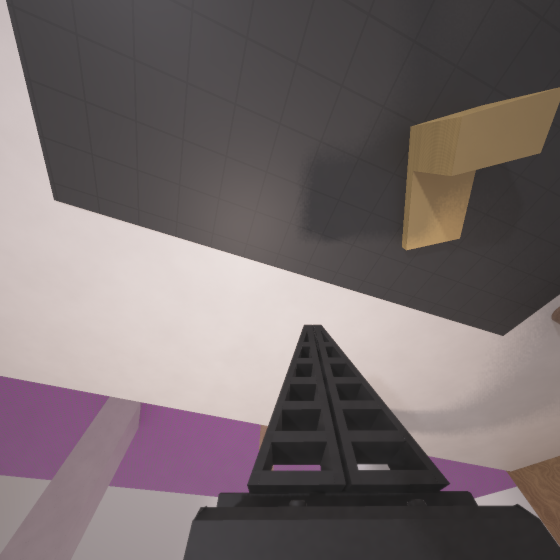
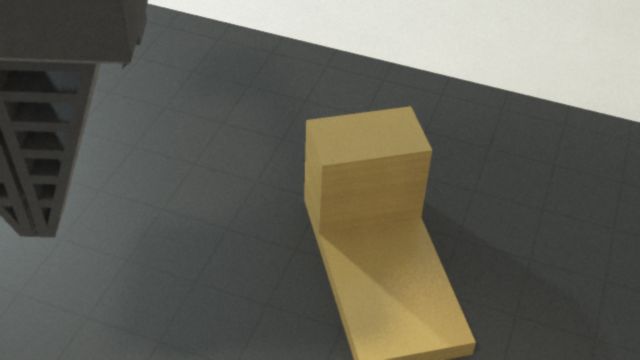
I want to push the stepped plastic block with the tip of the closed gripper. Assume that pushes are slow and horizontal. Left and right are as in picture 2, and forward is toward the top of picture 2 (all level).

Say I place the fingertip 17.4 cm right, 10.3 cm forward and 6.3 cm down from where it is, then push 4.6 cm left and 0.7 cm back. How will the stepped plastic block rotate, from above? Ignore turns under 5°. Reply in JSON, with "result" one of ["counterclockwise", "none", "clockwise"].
{"result": "none"}
